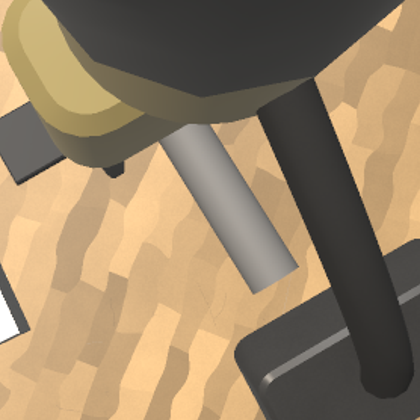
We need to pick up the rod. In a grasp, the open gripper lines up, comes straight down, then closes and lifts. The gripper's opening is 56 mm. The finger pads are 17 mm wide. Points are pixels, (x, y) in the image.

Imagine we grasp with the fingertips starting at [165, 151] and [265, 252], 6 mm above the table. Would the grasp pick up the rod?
No.
